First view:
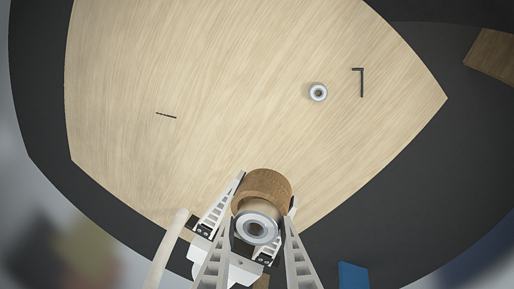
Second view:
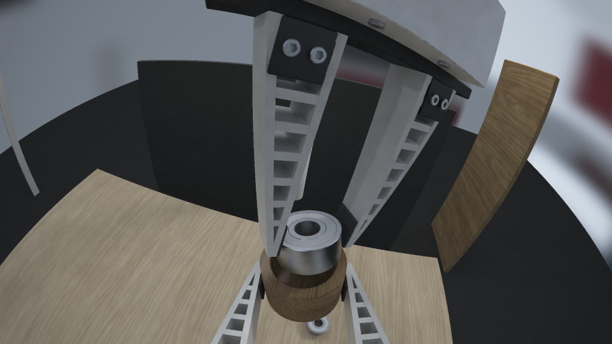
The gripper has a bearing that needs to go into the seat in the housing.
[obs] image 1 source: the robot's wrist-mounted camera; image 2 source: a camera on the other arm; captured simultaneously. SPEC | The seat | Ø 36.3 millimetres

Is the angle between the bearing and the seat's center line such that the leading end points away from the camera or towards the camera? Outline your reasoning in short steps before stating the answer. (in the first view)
If it were straight, the bearing would be seen about 49° from end-on
It's seen about 40° from end-on
Its tail end leans 49 - 40 = 9° towards the camera, so its leading end points away from the camera
Final answer: Away

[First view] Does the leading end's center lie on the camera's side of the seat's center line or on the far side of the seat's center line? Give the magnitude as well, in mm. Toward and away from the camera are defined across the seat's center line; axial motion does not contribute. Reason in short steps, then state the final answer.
The first view: leading end at (260, 217), seat at (257, 213)
The second view: leading end at (308, 251), seat at (303, 260)
Let g be the gap along the axis, d the offset away from the first view's camera, and s the offset to the right in the first view
s ≈ 3.0 mm
In the first view it looks 2.4 mm out along the axis: 0.75 g + 0.67 d - 0.01 s = 2.4
In the second view it looks 4.7 mm out along the axis: 0.61 g - 0.79 d + 0.12 s = 4.7
Solving: g = 4.8 mm, d = -1.8 mm
Final answer: Camera's side, 1.8 mm
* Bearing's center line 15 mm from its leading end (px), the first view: (255, 228)
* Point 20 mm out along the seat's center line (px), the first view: (250, 231)
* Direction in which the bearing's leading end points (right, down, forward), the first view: [0.25, -0.28, 0.93]
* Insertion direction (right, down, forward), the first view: [0.26, -0.43, 0.86]
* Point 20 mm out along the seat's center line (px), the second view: (303, 235)
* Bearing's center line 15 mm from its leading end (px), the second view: (307, 229)
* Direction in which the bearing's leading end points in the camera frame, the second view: [0.04, 0.93, 0.38]
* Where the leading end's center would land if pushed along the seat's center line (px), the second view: (308, 257)
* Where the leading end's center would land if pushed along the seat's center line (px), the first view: (261, 213)
